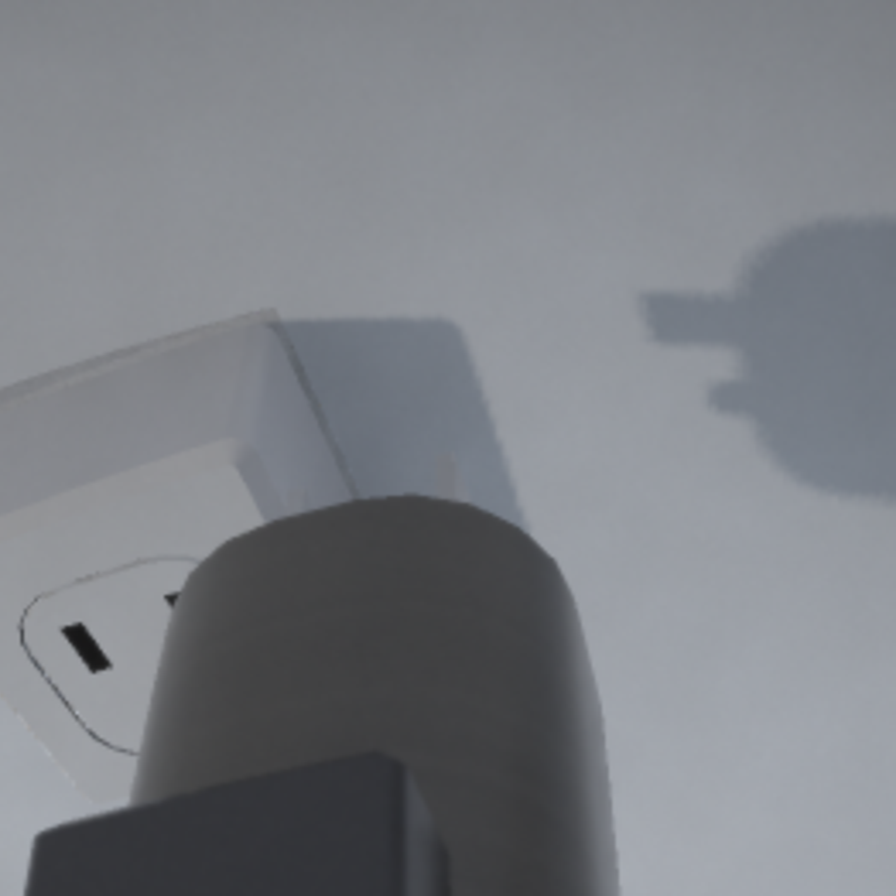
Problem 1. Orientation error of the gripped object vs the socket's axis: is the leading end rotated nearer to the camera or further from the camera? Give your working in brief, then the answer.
Leading end at [399, 543]
20 mm back along its center line: [391, 696]
If it were straight, that would be at [395, 704]
The difference has a component of 7.2 px nearer to the camera
At about 9.24 px/mm, that's 7.2 / 9.24 = 0.8 mm
Its rear end leans asin(0.8 / 20) = 2° that way, so its leading end points further from the camera
Answer: Further

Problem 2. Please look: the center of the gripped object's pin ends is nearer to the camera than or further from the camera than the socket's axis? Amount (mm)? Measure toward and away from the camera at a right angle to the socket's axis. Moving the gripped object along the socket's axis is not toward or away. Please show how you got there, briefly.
Leading end at [399, 543], socket at [158, 663]
Gap along the axis ≈ 14.1 mm
Pushed straight in, it lands at [401, 454]
Its miss has a component of 233.4 px nearer to the camera
Scale that way ≈ 7.35 px/mm
Offset = 233.4 / 7.35 = 31.8 mm
Answer: Nearer, 31.8 mm
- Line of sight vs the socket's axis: 45 degrees
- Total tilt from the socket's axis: 3 degrees
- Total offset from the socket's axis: 38.4 mm
